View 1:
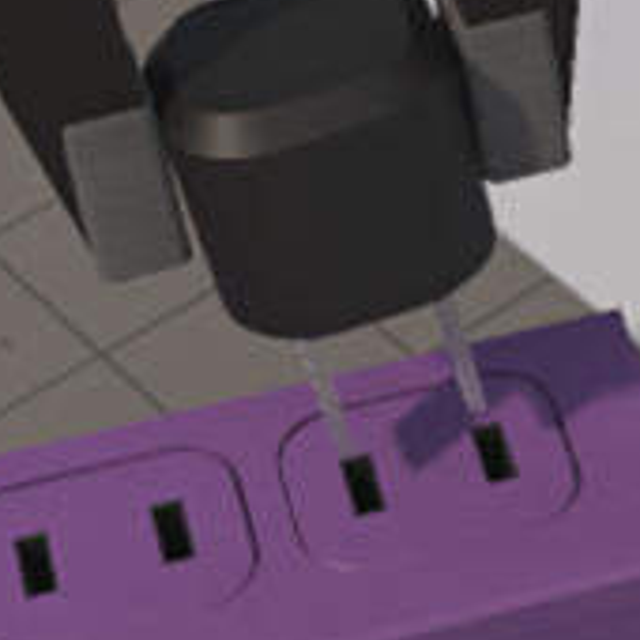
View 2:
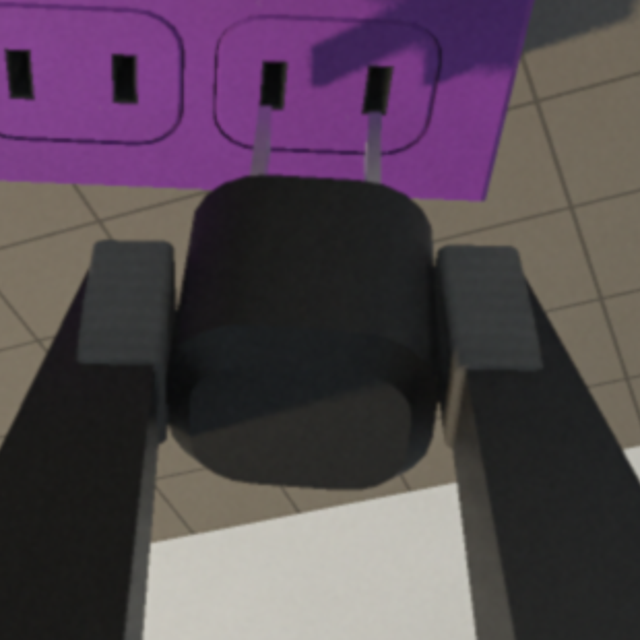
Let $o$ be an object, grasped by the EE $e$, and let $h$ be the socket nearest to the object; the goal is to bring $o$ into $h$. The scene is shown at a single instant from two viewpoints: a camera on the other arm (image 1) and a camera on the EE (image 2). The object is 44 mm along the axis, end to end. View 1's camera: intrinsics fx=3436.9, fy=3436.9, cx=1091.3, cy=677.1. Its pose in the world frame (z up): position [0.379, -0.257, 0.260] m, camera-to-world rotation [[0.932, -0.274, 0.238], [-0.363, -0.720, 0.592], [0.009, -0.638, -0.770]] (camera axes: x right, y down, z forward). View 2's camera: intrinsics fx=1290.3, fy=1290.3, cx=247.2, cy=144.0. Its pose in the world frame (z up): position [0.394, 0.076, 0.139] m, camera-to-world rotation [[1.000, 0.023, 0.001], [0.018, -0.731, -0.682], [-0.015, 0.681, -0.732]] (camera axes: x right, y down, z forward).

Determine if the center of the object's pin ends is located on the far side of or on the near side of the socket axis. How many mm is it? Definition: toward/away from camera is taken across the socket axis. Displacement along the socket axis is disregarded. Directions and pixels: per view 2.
Near side, 0.2 mm
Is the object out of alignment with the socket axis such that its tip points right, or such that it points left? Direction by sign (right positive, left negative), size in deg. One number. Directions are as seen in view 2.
3.7
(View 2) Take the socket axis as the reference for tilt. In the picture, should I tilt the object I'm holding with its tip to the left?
Yes
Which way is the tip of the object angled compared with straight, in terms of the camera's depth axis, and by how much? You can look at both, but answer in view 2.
Away from the camera, 3.9°
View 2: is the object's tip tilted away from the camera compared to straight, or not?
yes
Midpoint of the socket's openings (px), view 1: (428, 468)
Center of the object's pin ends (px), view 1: (406, 415)
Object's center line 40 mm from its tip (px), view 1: (299, 77)
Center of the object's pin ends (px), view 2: (318, 128)
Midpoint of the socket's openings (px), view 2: (325, 88)
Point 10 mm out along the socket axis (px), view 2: (327, 144)
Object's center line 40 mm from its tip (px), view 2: (301, 394)
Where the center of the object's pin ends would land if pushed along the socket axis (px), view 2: (317, 87)
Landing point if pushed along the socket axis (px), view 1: (418, 469)
